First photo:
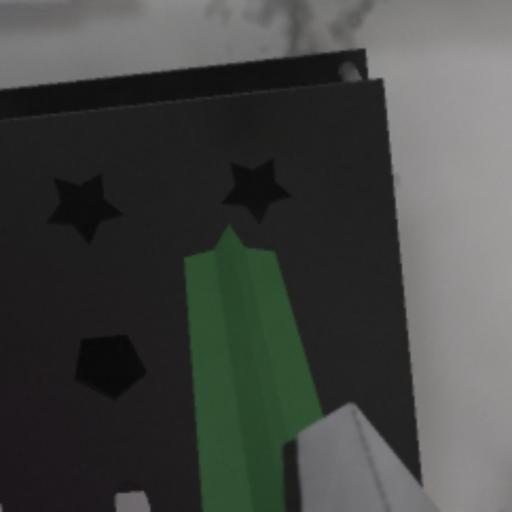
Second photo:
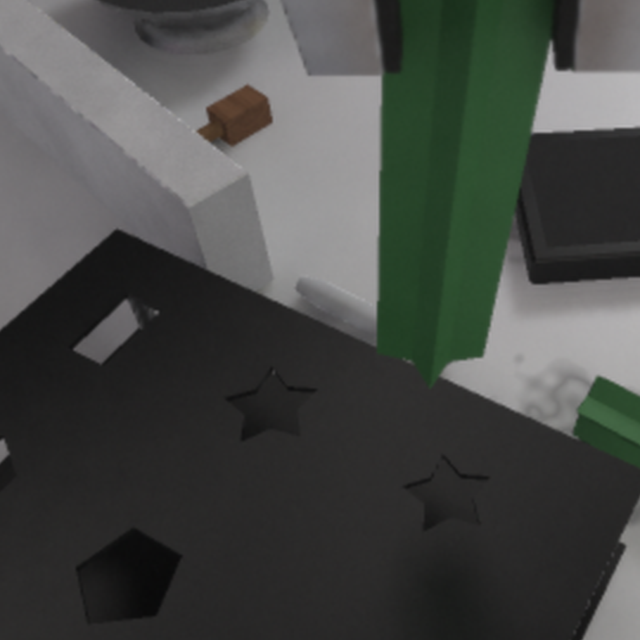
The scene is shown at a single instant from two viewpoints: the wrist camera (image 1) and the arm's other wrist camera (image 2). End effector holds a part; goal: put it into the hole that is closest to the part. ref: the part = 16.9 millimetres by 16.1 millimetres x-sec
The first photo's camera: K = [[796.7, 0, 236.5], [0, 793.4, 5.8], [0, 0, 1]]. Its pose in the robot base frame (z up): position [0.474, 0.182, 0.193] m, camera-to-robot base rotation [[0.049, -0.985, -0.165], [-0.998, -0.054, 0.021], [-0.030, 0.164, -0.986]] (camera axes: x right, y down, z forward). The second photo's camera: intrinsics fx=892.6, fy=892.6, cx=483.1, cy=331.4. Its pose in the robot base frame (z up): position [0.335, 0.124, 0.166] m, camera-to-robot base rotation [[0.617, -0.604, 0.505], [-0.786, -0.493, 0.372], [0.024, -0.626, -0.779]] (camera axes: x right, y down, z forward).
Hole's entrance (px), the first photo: (255, 189)
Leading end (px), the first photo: (229, 266)
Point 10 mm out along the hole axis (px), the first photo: (255, 206)
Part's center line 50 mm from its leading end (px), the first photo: (266, 471)
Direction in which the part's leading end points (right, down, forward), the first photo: [-0.10, -0.20, 0.97]
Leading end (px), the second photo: (430, 341)
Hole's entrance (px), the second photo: (447, 494)
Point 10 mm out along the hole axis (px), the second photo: (447, 467)
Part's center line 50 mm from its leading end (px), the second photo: (456, 108)
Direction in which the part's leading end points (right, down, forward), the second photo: [-0.11, 0.54, 0.84]
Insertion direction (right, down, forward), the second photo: [-0.02, 0.63, 0.78]
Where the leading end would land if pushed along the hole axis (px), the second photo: (435, 474)
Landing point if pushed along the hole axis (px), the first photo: (236, 181)
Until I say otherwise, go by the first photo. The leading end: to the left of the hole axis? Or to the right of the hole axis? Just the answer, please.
Left
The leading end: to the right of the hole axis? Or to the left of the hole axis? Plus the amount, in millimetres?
Left, 5 mm
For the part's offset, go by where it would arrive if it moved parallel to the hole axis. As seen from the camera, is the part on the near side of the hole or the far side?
near
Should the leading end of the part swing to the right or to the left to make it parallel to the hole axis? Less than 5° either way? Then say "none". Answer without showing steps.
Right
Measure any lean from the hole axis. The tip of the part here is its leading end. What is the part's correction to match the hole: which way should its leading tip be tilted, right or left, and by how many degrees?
Right, 7.6 degrees
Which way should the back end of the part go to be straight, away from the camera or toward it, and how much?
Toward the camera, 1.8 degrees.
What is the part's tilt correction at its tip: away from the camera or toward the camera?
The tip needs 1.8° away from the camera.
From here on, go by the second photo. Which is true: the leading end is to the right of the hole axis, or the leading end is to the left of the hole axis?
Left
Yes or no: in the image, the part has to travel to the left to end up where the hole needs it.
No
